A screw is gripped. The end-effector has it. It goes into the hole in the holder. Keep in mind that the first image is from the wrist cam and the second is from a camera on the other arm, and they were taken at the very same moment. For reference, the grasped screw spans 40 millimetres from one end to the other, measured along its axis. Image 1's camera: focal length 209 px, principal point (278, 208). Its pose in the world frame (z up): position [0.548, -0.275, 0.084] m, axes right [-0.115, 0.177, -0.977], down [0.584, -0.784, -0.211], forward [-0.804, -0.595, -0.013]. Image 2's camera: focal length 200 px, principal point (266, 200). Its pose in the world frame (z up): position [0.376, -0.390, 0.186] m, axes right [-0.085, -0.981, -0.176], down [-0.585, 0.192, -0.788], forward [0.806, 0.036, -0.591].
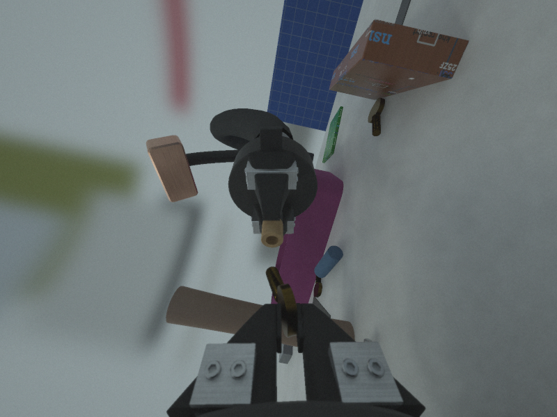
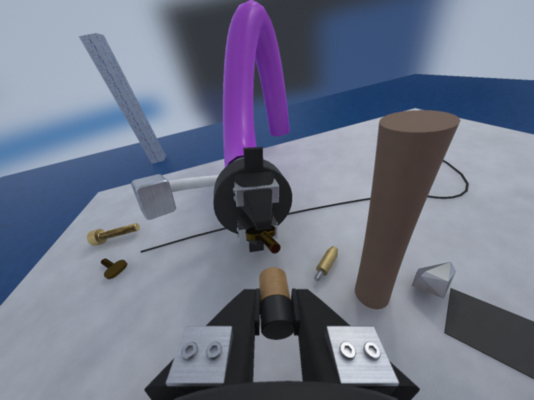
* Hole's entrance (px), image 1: (272, 240)
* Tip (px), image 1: (271, 271)
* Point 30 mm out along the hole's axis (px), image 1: (270, 277)
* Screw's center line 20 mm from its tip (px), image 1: (280, 293)
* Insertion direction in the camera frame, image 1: [0.00, -0.60, 0.80]
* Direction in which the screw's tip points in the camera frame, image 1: [-0.27, -0.32, 0.91]
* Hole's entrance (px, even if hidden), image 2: (272, 276)
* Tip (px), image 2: (275, 248)
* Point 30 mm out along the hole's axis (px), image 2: (268, 241)
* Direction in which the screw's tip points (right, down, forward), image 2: [0.35, 0.21, -0.91]
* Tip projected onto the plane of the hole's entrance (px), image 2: (279, 276)
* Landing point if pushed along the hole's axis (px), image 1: (272, 244)
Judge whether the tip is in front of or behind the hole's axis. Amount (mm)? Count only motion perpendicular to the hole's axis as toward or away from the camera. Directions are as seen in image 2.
0.5 mm behind
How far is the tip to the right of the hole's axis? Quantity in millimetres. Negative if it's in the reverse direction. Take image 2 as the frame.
4.1
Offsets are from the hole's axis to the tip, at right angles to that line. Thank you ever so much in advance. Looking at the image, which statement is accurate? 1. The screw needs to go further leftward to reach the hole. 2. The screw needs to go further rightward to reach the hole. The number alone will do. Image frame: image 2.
1
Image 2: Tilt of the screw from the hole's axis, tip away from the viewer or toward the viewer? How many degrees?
14° toward
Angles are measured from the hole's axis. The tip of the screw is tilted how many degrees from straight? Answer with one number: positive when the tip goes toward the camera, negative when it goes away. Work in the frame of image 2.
+14°
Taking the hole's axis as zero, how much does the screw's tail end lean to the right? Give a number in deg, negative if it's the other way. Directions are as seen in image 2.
-19
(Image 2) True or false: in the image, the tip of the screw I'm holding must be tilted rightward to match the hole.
False
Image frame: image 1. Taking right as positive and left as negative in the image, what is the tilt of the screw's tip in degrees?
-15°
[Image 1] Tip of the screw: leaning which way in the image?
Left
